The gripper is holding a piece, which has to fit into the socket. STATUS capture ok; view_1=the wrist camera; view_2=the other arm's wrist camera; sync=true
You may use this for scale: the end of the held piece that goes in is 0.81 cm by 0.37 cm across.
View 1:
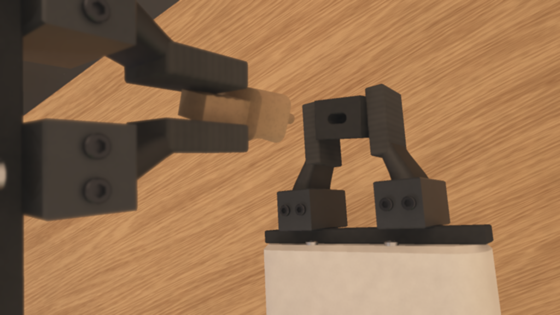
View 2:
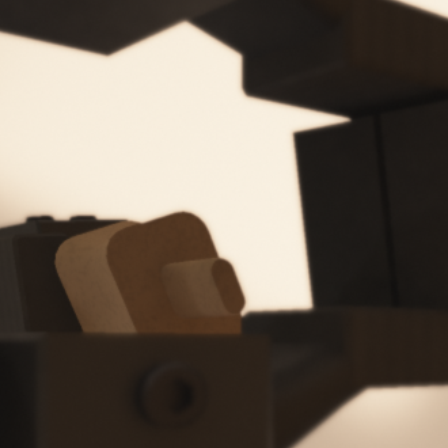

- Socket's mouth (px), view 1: [336, 118]
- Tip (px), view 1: [286, 117]
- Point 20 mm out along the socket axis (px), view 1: [308, 117]
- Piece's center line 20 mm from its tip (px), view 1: [247, 112]
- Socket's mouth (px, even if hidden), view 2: [354, 224]
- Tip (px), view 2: [229, 286]
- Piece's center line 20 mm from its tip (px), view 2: [148, 294]
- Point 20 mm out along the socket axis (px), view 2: [246, 237]
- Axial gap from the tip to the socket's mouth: 25.0 mm
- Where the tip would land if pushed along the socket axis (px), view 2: [361, 275]
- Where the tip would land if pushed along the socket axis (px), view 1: [323, 119]

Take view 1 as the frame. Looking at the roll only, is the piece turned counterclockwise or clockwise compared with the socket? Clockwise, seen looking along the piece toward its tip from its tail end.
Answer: Clockwise

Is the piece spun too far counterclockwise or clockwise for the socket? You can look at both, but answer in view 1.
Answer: Clockwise

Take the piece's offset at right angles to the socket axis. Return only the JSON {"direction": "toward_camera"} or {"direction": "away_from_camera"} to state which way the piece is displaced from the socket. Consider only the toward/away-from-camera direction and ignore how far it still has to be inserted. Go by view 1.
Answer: {"direction": "away_from_camera"}

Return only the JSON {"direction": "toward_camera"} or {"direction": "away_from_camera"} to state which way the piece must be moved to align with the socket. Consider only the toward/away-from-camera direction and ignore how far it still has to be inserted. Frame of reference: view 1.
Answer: {"direction": "toward_camera"}

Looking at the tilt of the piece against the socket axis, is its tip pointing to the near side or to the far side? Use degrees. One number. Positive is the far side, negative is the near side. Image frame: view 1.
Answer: -1

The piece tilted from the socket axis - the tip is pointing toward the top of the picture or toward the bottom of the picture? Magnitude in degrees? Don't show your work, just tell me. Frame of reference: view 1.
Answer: Down, 3°

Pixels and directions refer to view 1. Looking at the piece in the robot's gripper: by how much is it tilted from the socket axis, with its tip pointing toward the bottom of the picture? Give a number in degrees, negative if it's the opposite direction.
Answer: +3

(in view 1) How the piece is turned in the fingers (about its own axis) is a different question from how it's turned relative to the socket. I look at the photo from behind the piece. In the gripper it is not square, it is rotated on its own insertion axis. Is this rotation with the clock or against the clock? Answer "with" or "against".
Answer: with

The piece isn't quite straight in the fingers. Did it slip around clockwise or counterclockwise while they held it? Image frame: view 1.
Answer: It slipped around clockwise, 16 degrees.

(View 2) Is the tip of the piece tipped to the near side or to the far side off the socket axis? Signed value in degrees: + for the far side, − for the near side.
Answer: -3

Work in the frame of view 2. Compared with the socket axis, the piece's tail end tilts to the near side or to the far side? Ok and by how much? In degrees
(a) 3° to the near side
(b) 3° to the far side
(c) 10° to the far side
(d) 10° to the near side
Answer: b
